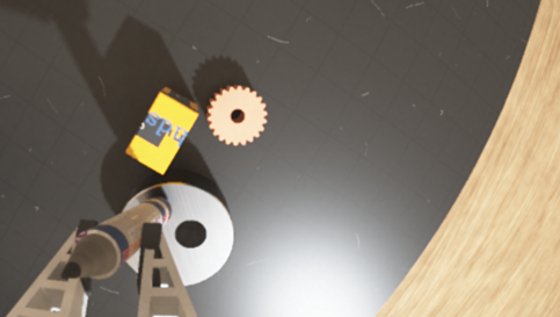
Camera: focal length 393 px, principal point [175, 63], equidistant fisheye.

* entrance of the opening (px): [190, 234]
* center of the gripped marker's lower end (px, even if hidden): [158, 210]
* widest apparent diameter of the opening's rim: 33 px
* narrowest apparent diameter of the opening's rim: 29 px
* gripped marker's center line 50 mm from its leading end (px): [136, 226]
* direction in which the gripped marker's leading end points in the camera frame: [0.14, 0.23, 0.96]
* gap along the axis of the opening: 4 mm
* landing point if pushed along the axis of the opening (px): [158, 208]

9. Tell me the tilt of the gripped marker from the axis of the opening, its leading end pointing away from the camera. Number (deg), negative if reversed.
12

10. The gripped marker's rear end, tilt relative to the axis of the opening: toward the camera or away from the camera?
toward

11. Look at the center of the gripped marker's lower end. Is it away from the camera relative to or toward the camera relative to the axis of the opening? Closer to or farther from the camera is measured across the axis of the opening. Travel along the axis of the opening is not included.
toward

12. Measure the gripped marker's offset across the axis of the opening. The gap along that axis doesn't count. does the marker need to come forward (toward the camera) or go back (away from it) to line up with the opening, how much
back, 14 mm

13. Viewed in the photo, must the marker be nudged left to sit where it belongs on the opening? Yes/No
No

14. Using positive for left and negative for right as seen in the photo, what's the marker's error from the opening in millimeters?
+20 mm
